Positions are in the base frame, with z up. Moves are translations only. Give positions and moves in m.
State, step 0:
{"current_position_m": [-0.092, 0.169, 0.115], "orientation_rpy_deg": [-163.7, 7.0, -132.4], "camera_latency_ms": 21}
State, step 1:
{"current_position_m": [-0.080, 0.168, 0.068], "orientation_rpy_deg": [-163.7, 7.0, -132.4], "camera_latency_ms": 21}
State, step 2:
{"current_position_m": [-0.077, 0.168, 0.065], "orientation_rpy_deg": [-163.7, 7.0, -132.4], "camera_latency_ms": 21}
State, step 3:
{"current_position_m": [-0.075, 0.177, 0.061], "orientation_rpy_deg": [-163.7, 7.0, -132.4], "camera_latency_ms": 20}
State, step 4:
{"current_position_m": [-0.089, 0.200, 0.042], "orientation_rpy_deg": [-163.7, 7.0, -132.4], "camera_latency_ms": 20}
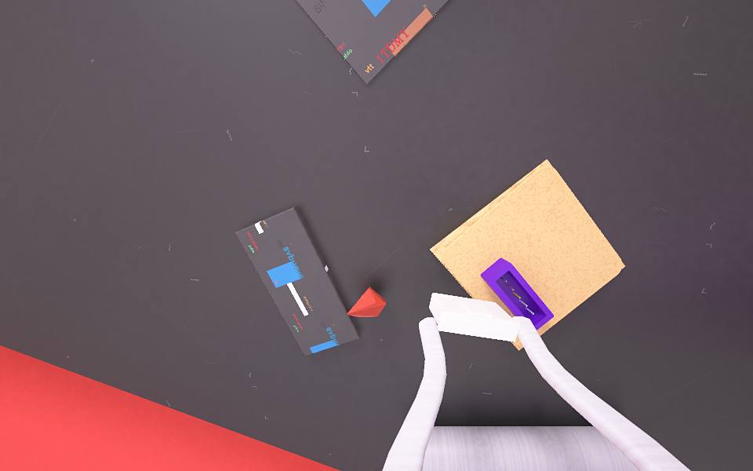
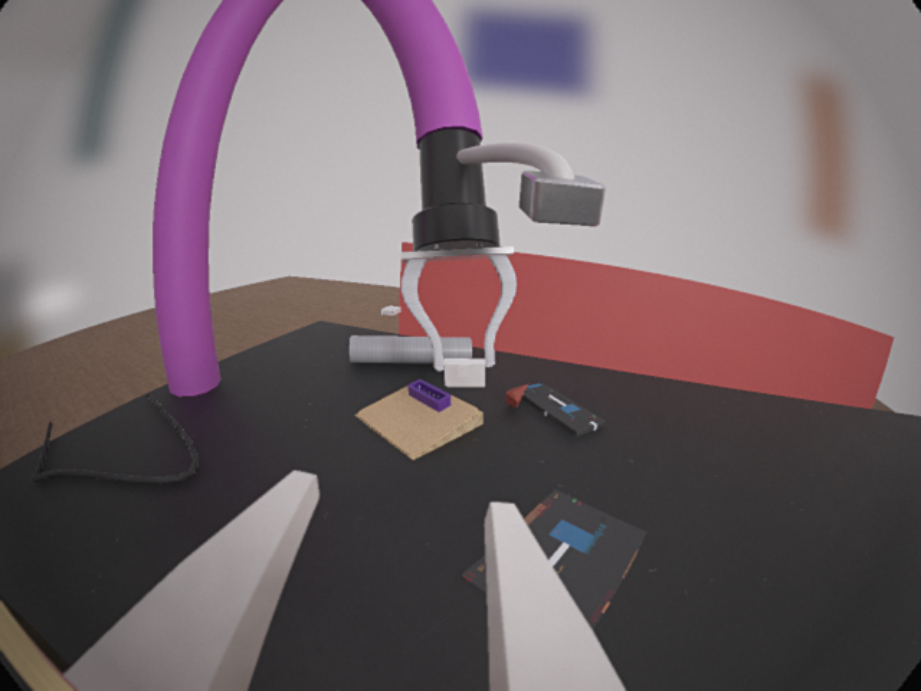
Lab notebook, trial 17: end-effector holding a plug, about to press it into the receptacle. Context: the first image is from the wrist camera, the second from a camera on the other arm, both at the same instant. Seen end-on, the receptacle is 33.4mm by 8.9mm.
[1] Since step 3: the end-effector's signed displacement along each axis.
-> [-0.014, 0.023, -0.019]
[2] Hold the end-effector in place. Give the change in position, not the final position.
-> [0.000, 0.000, 0.000]
